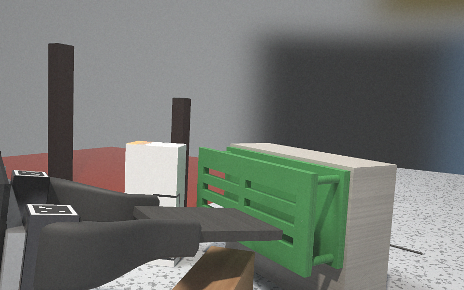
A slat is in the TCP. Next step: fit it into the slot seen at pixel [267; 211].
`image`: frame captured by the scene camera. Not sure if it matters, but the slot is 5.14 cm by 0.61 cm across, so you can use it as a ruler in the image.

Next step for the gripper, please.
Swing the slat's rear end 6.8° toward the bottom of the picture, pivoting on its leading end. Shift the slat 6.1 mm toward the top of the picture and 8.2 mm to the far side. Then guide it straight in.

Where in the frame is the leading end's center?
(256, 222)

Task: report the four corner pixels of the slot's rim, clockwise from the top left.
(244, 197), (294, 216), (294, 226), (243, 206)

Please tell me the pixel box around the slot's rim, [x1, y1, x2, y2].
[243, 197, 294, 226]

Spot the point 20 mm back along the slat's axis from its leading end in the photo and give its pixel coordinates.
(228, 222)

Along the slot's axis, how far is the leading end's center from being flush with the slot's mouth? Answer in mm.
16.0 mm

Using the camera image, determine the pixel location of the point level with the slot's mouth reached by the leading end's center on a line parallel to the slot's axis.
(276, 219)

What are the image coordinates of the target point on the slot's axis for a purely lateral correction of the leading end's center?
(247, 213)
